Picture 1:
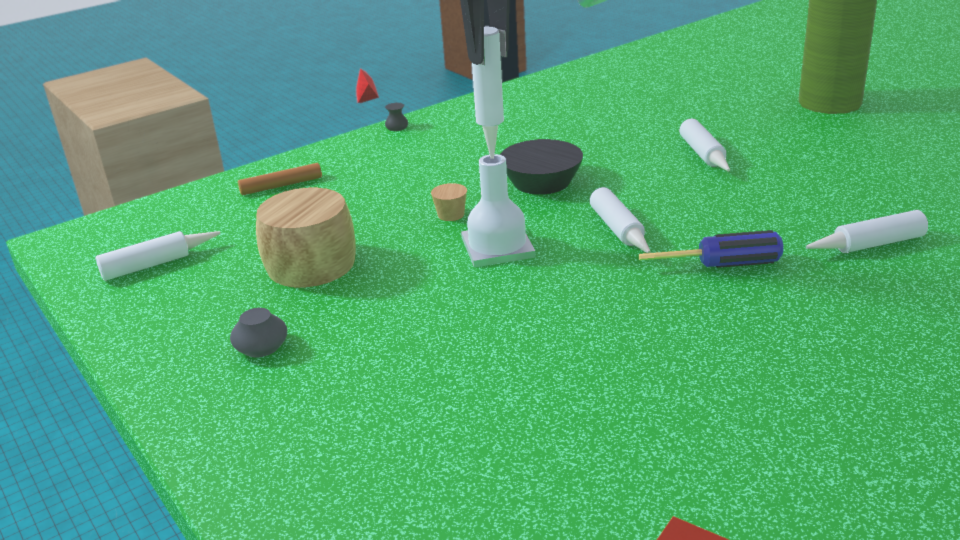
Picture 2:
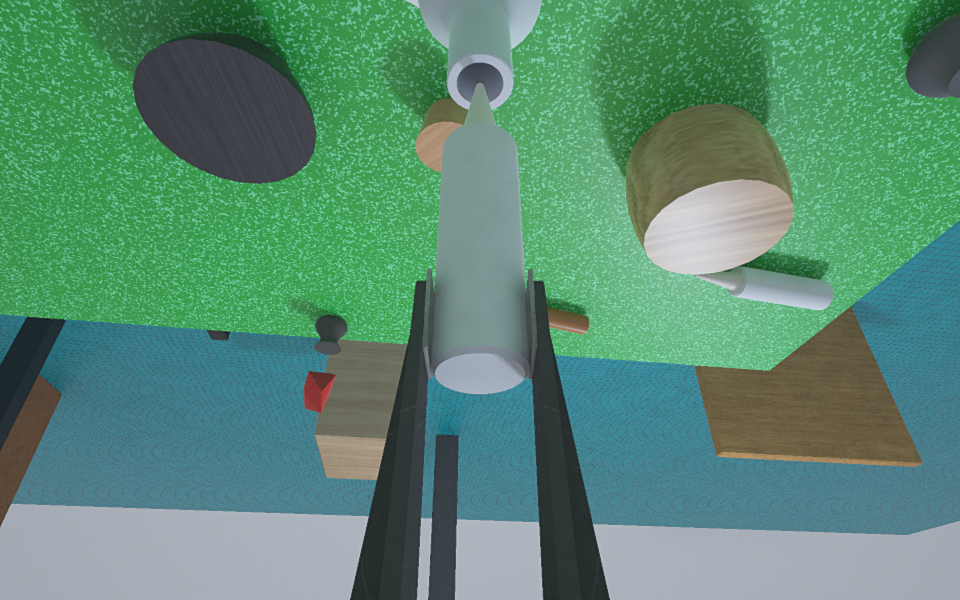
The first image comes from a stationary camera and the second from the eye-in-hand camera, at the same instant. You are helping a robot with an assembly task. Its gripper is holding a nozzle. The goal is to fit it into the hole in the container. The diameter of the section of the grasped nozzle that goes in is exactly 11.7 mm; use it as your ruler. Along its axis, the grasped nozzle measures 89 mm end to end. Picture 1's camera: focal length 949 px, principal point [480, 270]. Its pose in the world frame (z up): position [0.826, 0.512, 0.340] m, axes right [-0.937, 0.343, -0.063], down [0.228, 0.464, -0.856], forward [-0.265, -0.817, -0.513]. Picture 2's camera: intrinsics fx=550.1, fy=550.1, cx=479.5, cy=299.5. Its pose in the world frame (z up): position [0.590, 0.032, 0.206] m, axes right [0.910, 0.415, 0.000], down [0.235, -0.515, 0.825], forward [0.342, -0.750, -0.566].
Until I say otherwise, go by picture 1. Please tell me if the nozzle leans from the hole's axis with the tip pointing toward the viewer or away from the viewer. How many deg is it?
0 degrees

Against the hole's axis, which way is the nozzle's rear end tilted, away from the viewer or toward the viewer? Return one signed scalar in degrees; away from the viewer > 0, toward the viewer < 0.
0

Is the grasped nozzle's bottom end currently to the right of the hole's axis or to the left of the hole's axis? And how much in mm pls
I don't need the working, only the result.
0 mm
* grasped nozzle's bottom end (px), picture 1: [492, 157]
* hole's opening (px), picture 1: [492, 159]
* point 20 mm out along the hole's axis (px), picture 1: [490, 132]
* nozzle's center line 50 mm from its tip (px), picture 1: [488, 88]
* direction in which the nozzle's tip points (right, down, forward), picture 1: [0.06, 0.86, 0.51]
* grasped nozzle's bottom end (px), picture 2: [480, 86]
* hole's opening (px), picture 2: [480, 84]
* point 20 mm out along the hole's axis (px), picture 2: [480, 130]
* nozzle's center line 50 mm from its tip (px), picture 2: [480, 220]
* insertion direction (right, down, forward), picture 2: [0.00, -0.82, 0.57]
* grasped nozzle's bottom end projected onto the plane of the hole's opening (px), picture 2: [480, 84]
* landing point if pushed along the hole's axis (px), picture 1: [492, 159]

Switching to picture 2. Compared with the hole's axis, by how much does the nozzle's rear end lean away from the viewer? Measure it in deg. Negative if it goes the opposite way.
0
